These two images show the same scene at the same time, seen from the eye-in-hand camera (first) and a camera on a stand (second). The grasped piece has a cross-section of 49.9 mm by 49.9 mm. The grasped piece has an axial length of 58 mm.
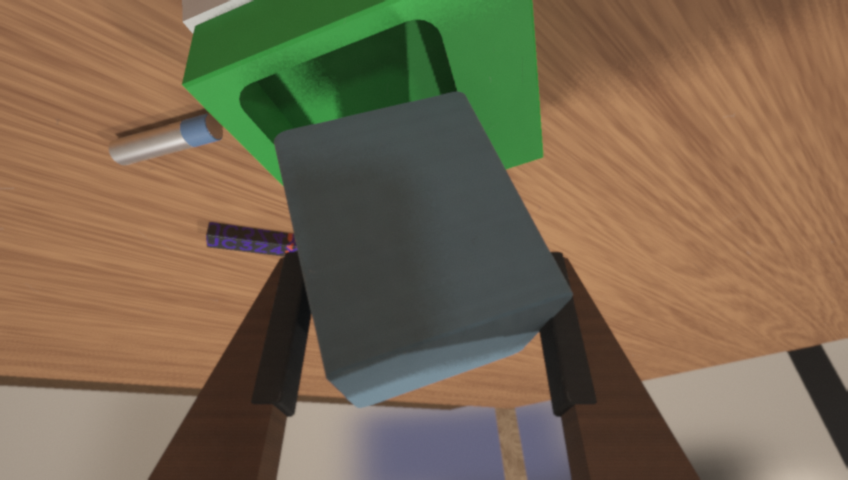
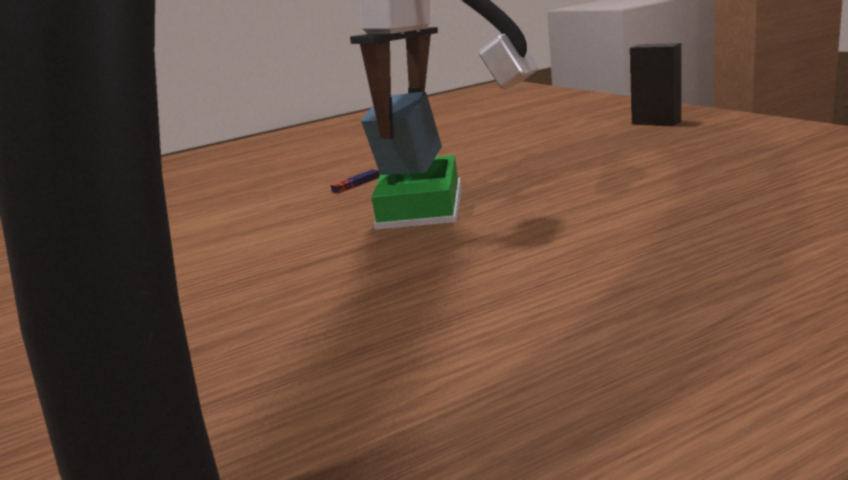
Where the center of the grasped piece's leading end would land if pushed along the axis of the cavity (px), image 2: (413, 171)
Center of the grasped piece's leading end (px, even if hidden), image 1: (380, 172)
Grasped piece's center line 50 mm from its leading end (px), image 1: (437, 330)
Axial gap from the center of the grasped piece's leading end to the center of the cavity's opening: 12.1 mm
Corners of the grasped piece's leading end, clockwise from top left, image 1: (272, 133), (465, 89), (450, 197), (315, 234)
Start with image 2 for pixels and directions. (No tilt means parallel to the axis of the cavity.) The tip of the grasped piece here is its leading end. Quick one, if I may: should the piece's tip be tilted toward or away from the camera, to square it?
Toward
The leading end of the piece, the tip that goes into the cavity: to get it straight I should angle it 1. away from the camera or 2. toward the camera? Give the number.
2
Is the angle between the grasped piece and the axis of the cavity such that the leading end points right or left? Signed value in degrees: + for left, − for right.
-8
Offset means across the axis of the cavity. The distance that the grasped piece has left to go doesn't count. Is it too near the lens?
No
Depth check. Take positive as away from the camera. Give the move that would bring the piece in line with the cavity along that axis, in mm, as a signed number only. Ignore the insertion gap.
-1.3
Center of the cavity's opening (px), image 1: (371, 131)
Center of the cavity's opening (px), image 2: (418, 171)
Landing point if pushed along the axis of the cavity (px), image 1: (376, 143)
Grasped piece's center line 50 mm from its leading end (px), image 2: (396, 113)
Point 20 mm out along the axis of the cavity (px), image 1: (377, 182)
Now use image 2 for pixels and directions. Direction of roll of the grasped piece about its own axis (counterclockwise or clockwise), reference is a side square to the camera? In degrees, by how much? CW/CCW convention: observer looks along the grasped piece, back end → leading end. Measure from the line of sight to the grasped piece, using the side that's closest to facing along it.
Clockwise, 30°
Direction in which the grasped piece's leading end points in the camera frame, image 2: [0.27, 0.79, 0.55]
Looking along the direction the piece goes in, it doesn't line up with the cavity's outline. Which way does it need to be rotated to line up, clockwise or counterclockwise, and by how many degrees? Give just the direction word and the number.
counterclockwise 17
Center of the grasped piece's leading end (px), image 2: (411, 160)
